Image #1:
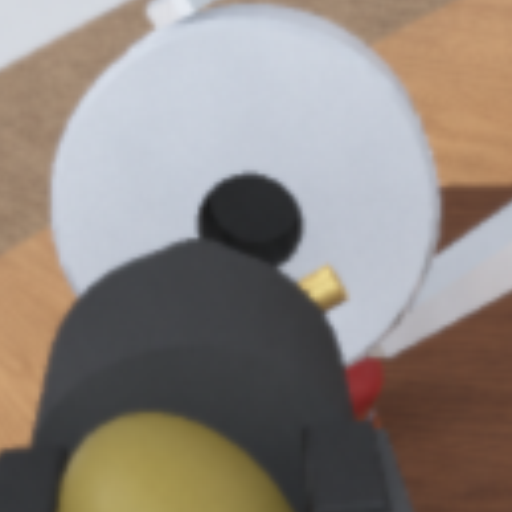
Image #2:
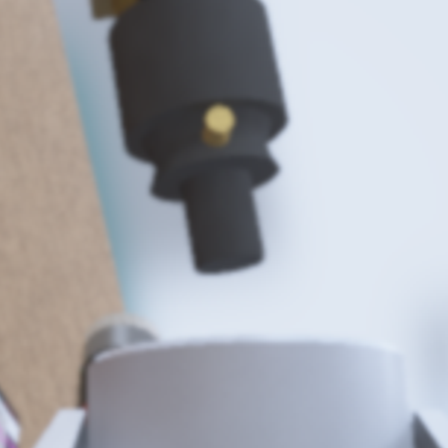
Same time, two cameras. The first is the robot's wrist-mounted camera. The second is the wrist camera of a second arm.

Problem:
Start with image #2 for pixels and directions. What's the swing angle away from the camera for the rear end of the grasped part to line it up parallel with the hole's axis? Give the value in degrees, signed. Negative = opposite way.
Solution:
2
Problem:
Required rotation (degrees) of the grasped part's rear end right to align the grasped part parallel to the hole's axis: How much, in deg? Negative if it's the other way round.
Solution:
8
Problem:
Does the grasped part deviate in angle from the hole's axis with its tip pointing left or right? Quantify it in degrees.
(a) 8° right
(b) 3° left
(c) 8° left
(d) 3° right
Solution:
a
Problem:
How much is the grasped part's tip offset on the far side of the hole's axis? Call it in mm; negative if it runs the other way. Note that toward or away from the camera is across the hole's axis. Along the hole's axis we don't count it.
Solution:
7.4
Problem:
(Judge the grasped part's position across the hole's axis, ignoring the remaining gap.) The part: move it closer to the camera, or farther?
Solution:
Closer
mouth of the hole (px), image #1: (249, 225)
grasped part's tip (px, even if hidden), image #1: (196, 286)
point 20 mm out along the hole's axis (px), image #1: (241, 260)
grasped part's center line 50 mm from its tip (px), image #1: (195, 467)
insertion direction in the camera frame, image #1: [0.06, -0.40, 0.91]
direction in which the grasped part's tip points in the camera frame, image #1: [-0.03, -0.51, 0.86]
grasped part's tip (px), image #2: (230, 265)
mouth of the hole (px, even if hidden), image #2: (234, 360)
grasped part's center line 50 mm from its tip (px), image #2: (192, 56)
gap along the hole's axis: 21.4 mm
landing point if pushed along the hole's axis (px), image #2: (233, 365)
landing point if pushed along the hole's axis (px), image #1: (209, 246)
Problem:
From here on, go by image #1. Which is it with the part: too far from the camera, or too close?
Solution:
Too far from the camera, 5.1 mm.
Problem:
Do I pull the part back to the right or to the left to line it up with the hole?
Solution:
right
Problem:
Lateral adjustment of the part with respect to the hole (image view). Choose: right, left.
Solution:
Right
